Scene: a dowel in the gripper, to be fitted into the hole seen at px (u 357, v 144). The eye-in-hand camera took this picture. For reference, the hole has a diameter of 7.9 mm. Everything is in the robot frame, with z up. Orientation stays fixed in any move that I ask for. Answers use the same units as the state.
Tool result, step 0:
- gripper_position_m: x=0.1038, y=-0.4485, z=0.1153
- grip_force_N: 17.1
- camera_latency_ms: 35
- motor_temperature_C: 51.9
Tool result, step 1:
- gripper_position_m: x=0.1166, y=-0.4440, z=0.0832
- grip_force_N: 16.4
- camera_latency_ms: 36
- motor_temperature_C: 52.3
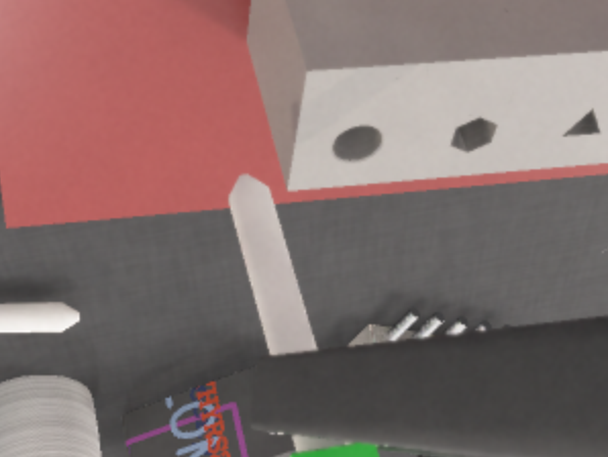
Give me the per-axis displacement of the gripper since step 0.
x=0.0128, y=0.0045, z=-0.0321
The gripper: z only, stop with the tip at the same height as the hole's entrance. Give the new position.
x=0.1166, y=-0.4440, z=0.0811
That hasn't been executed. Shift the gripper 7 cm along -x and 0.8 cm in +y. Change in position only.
x=-0.0700, y=0.0080, z=0.0000
